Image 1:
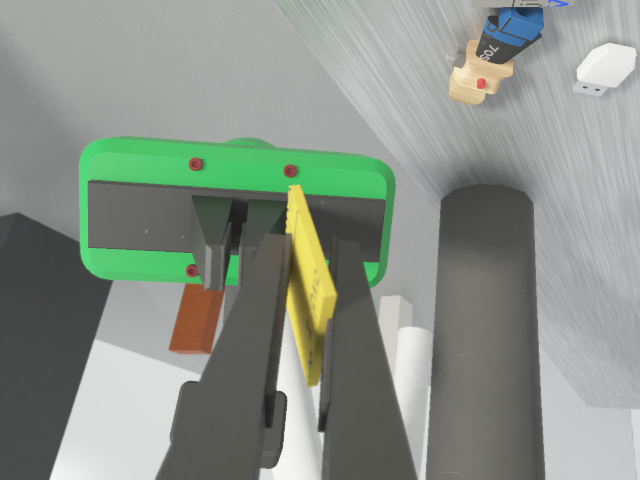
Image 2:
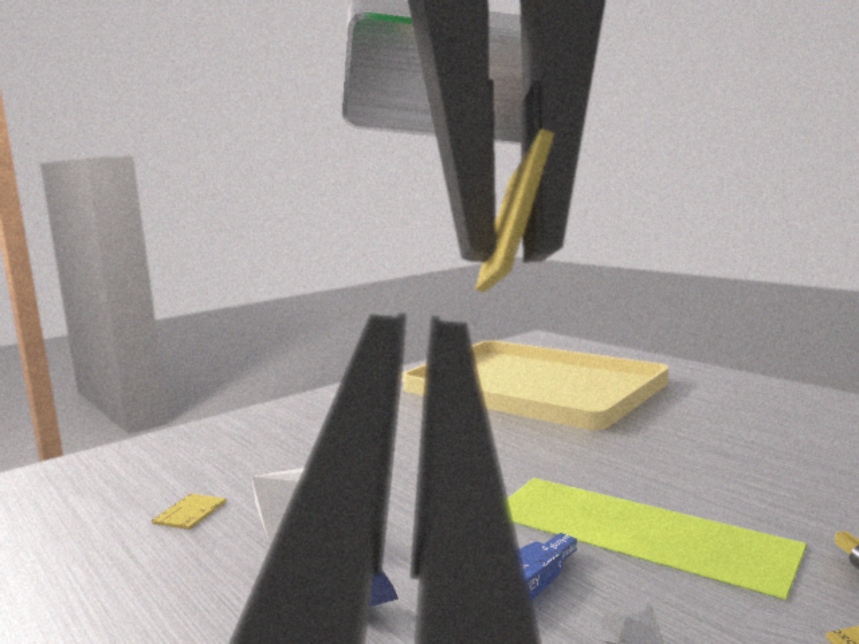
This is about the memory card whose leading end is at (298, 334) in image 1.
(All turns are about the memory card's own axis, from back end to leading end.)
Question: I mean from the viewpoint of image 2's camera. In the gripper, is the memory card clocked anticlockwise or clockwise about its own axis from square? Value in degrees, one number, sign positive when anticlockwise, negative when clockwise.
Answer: -18
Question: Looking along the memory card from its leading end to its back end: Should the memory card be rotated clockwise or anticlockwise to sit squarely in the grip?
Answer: anticlockwise
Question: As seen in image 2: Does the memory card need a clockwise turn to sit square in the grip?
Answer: no
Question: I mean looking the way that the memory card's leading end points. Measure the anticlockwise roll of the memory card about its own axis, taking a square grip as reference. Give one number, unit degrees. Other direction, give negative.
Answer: 18
